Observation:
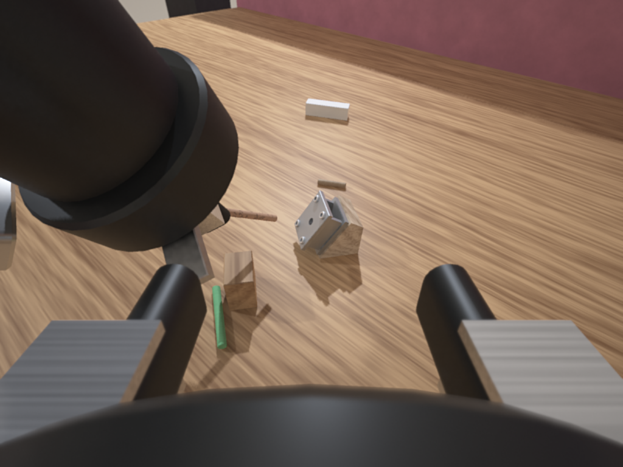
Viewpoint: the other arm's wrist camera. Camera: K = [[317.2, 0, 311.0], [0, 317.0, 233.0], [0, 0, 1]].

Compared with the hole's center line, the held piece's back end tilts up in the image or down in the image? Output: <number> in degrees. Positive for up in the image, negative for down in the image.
-8

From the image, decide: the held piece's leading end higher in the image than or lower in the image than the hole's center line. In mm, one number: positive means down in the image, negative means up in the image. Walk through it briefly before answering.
Leading end at (275, 218), hole at (310, 221)
Gap along the axis ≈ 32.1 mm
Pushed straight in, it lands at (310, 230)
Its miss has a component of 8.4 px down in the image
Scale that way ≈ 1.26 px/mm
Offset = 8.4 / 1.26 = 6.7 mm
Answer: 6.7

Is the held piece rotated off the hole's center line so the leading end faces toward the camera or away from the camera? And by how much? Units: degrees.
away, 19 deg

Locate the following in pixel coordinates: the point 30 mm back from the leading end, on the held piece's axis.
(242, 214)

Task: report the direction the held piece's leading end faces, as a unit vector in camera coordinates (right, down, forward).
[0.64, 0.06, 0.77]

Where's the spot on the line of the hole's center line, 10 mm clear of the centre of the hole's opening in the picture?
(300, 217)

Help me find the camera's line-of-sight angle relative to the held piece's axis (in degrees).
47 deg

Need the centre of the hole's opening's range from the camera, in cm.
25.4 cm

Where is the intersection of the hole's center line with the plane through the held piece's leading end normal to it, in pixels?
(276, 209)
